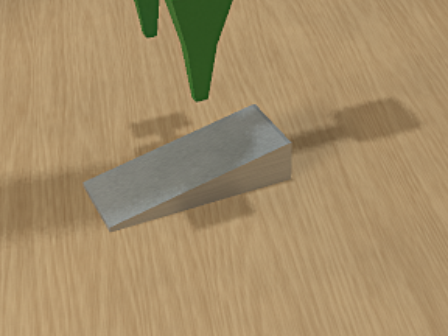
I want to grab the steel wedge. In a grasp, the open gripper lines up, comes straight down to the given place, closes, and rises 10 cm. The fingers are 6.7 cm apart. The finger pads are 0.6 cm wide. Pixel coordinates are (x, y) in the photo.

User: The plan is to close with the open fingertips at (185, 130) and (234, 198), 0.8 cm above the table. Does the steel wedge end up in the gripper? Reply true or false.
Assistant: true
